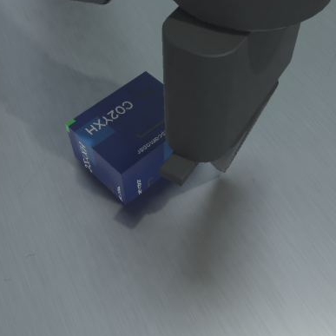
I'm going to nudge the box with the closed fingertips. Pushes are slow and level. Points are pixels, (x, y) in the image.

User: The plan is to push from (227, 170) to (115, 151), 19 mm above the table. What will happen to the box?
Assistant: It slides, and turns clockwise by about 30° (seen from above).
